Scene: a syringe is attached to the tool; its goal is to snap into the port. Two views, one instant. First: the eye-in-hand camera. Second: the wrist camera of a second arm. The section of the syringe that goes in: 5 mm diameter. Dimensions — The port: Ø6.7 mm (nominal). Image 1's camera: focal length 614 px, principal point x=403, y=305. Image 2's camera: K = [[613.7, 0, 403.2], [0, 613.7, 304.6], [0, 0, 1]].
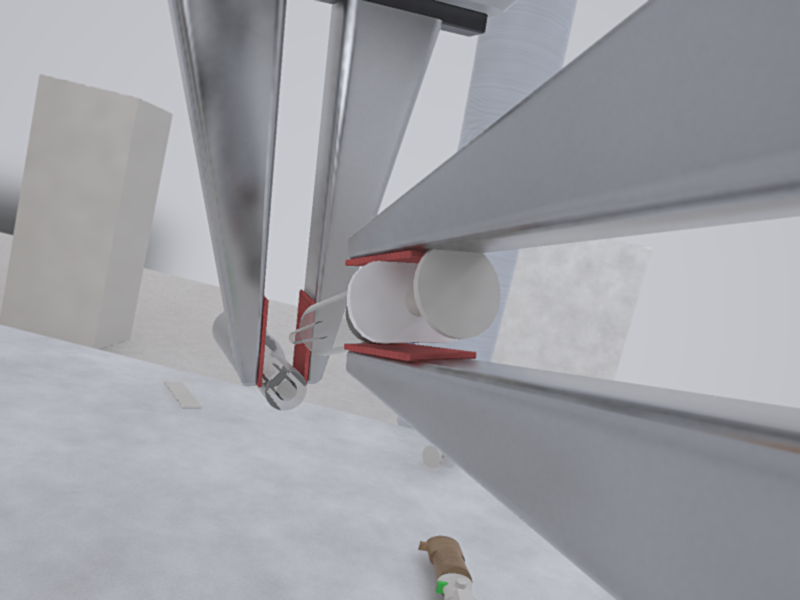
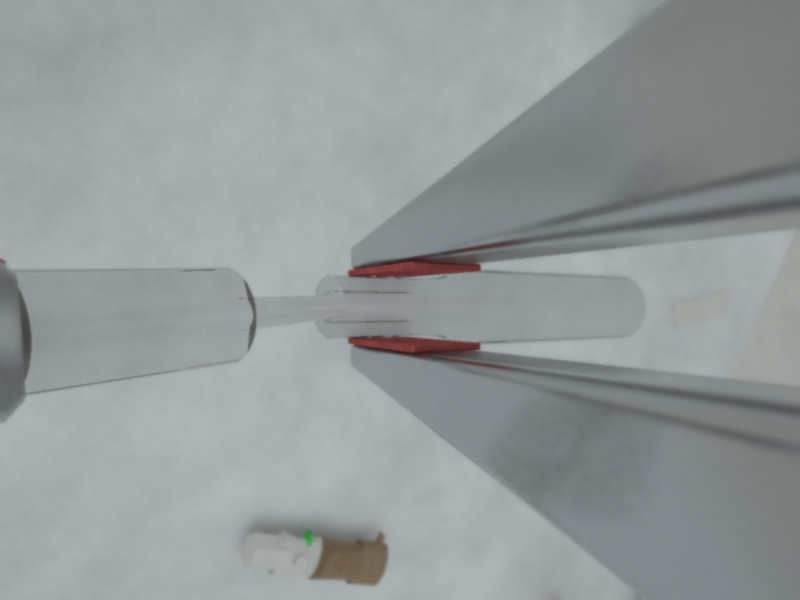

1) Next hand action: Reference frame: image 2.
Tilt the syringe's back end 3.4° toward the top of the picture and 17.2° further from the camera, pivoting on its tip. Move the syringe 18.2 mm further from the camera. Then push it straight in.
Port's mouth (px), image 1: x=286, y=390
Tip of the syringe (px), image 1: x=295, y=337
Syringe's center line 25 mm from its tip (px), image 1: x=325, y=328
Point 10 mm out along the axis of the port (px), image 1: x=294, y=400
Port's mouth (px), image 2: x=326, y=306
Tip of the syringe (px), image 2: x=341, y=305
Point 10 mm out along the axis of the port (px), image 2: x=282, y=306
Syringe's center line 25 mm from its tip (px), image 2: x=223, y=315
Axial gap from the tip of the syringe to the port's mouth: 6.7 mm
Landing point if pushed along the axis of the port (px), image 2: x=373, y=306
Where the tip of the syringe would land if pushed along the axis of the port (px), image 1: x=289, y=333
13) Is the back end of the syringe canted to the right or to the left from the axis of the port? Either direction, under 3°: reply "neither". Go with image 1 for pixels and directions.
Right
